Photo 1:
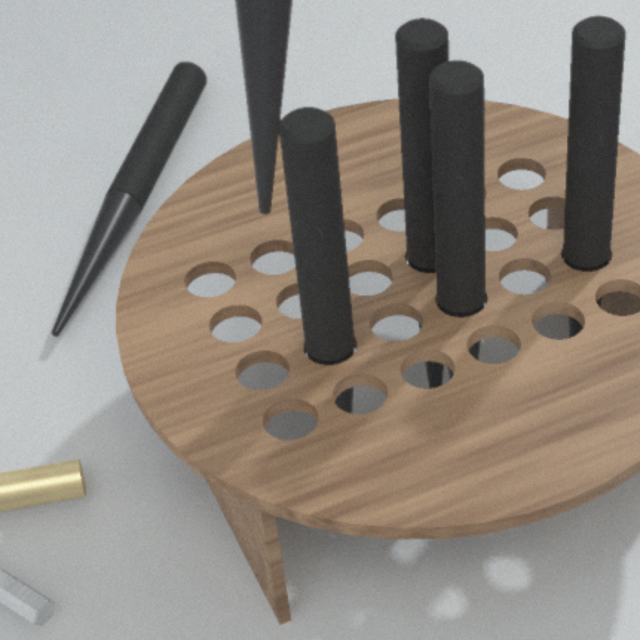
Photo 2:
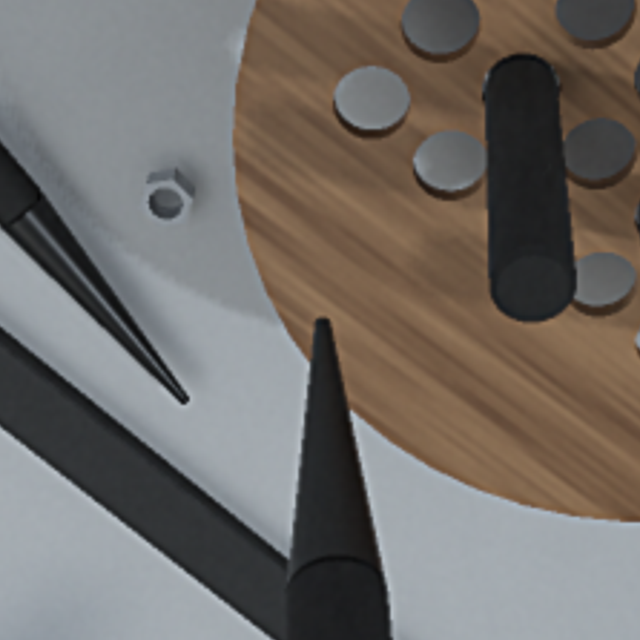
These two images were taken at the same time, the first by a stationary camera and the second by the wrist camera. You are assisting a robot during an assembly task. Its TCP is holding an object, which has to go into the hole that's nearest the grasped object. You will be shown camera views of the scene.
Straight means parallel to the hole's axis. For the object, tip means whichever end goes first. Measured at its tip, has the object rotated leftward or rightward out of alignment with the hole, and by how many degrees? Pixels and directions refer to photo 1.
Leftward, 6°
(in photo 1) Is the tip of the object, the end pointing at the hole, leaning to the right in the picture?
No
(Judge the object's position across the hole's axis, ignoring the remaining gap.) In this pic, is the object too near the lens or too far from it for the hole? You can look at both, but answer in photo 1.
Too near
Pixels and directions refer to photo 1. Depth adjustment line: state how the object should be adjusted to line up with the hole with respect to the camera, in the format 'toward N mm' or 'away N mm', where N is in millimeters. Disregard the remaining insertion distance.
away 4.9 mm
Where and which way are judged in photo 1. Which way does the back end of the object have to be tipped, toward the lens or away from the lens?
Toward the lens
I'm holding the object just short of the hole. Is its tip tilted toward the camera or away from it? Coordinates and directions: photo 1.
Toward the camera.
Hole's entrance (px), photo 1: [290, 419]
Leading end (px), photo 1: [265, 210]
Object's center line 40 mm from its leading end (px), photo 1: [264, 26]
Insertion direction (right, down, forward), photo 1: [0.02, 0.66, 0.75]
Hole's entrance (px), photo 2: [371, 103]
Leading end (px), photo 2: [322, 323]
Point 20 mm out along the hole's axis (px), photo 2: [366, 157]
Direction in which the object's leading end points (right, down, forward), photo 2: [-0.01, -0.65, 0.76]
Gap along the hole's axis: 64.7 mm
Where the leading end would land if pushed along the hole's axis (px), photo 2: [348, 122]
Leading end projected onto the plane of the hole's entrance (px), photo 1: [295, 435]
